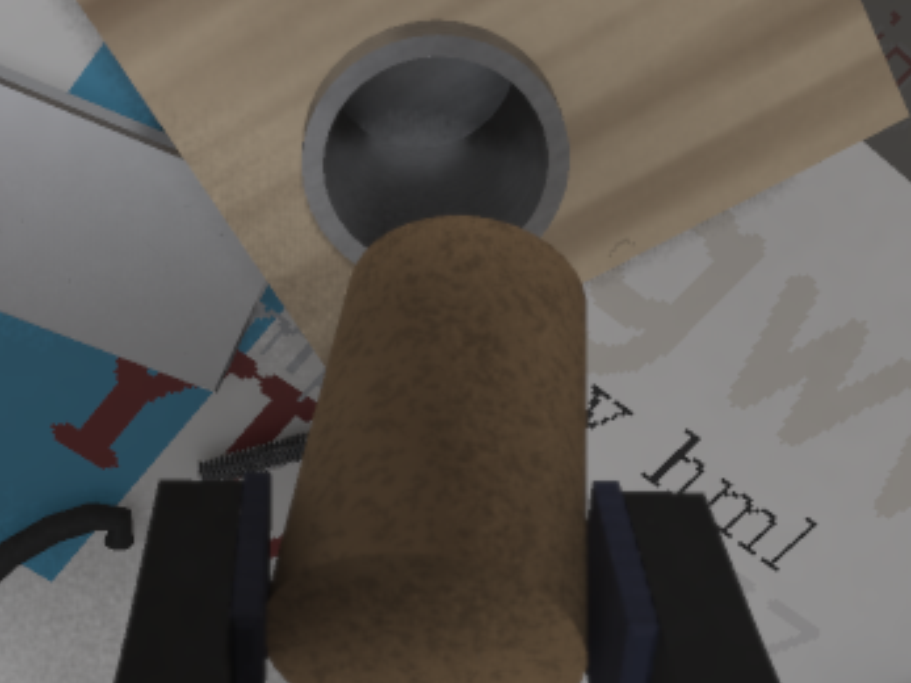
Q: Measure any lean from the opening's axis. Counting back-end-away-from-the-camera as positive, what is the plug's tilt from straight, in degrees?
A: 17 degrees

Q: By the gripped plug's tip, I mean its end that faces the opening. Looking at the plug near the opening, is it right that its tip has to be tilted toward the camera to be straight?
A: No

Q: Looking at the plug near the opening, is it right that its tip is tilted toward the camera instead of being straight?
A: Yes

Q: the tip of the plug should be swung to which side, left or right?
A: left

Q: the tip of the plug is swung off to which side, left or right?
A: right

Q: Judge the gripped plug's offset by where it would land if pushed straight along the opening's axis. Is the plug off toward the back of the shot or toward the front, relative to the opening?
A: Toward the back

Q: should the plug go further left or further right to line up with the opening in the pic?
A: further left
